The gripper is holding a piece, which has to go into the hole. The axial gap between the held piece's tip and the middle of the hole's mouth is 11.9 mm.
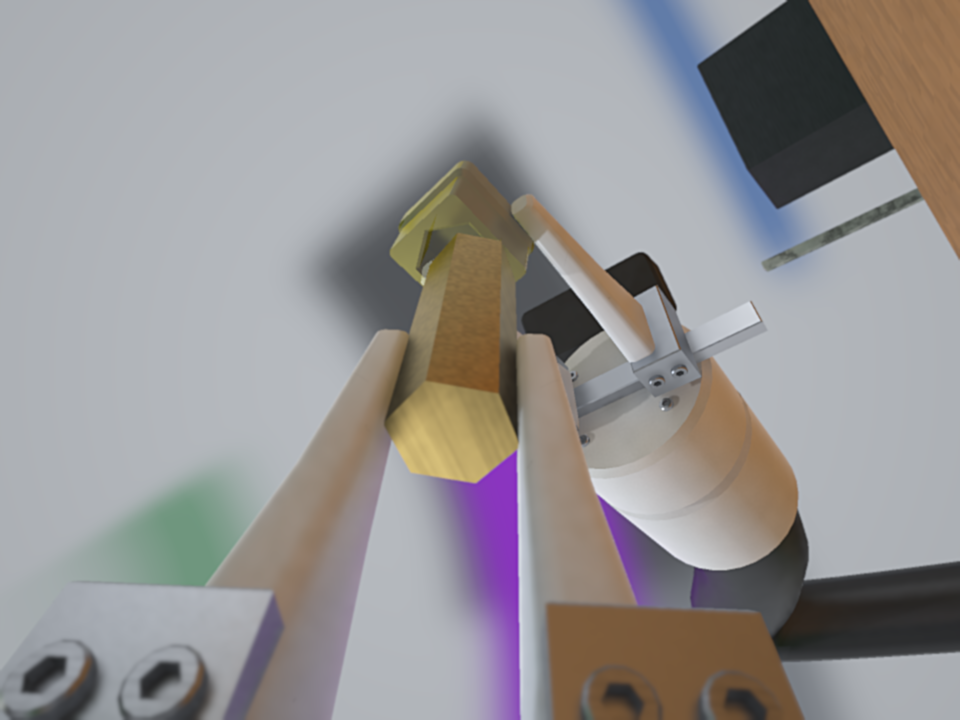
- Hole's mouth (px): [457, 262]
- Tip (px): [472, 272]
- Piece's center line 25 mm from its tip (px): [466, 320]
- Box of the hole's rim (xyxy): [419, 226, 495, 295]
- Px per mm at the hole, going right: 3.7
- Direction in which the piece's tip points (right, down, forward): [0.04, -0.55, 0.83]
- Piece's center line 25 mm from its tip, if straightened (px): [456, 327]
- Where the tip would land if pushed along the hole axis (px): [478, 251]

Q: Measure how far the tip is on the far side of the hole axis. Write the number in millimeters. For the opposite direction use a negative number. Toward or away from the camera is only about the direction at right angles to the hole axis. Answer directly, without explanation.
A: -5.2

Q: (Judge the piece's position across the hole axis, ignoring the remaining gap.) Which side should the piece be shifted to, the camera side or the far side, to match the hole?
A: The far side, 5.2 mm.

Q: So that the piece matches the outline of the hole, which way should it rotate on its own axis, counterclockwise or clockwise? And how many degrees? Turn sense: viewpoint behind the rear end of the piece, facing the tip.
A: 24.0 degrees counterclockwise

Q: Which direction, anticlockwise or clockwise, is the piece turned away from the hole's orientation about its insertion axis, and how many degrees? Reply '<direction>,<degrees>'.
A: clockwise,24.0

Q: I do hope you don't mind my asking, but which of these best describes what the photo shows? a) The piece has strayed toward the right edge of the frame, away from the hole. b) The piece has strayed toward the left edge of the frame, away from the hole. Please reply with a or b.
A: a

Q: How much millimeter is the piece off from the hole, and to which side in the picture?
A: 4.7 mm to the right

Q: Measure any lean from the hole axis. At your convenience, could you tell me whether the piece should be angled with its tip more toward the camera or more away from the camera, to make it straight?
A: Toward

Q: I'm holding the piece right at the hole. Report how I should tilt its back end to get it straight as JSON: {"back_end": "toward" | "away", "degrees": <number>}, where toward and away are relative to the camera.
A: {"back_end": "away", "degrees": 5.8}

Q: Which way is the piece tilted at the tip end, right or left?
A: Left
